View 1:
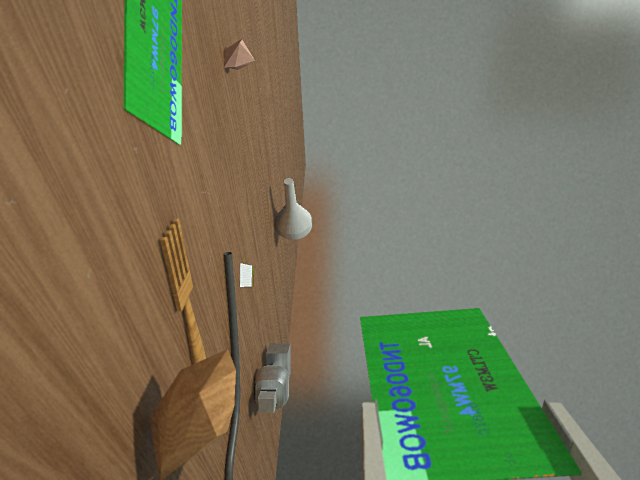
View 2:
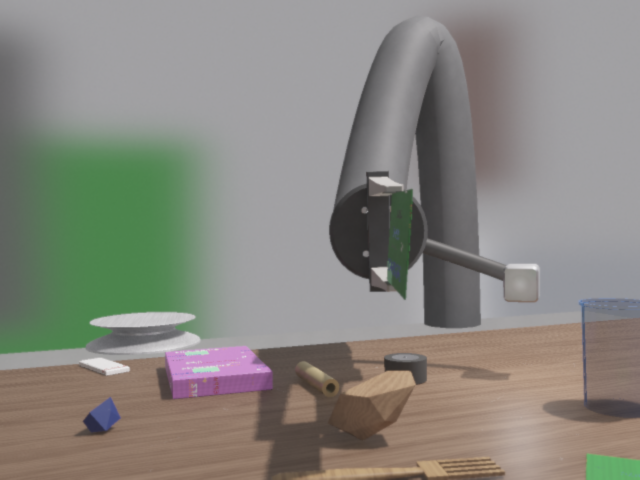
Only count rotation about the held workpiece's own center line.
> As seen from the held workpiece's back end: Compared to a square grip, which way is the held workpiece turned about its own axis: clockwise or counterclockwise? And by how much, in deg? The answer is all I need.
counterclockwise, 5 degrees
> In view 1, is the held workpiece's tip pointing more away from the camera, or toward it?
away
